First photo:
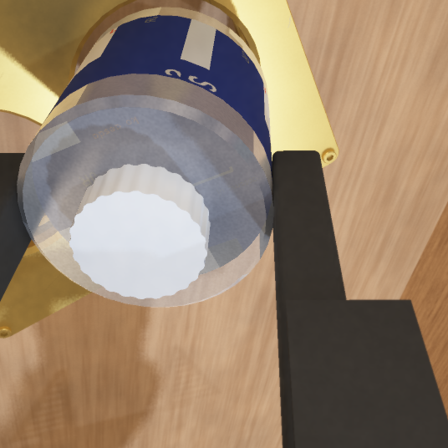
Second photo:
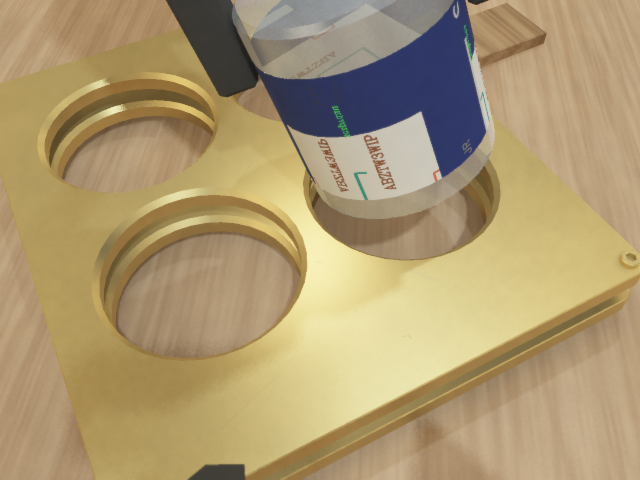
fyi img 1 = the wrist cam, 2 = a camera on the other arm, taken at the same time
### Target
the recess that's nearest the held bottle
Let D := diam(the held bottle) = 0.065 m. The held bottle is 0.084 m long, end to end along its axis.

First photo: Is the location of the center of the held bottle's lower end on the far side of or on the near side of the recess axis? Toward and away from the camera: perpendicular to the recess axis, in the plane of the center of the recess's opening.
Near side

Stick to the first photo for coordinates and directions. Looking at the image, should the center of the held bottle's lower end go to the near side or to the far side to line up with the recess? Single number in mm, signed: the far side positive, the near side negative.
2

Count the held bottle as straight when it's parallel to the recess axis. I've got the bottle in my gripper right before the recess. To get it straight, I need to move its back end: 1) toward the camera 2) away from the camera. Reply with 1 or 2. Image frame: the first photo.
2

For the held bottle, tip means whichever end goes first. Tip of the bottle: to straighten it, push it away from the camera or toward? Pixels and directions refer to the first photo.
Toward

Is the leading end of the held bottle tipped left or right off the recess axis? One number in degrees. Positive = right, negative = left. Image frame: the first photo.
15.6

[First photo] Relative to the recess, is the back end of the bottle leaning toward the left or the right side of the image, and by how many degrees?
Toward the left side, 15.6 degrees
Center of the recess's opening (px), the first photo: (169, 90)
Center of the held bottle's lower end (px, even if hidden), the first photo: (176, 101)
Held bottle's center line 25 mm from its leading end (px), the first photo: (167, 134)
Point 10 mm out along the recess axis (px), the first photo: (175, 104)
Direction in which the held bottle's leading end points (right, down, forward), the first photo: [0.00, -0.62, 0.79]
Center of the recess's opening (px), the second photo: (400, 182)
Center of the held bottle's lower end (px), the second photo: (402, 155)
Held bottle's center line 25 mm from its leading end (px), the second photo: (381, 98)
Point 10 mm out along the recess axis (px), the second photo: (402, 162)
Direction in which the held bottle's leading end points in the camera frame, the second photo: [0.35, 0.66, 0.67]
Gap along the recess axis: 12 mm
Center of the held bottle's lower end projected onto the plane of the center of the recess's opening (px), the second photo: (399, 178)
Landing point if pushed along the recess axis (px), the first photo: (168, 85)

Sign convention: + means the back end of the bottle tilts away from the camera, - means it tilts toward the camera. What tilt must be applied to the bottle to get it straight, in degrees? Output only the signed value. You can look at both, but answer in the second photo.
-2.4
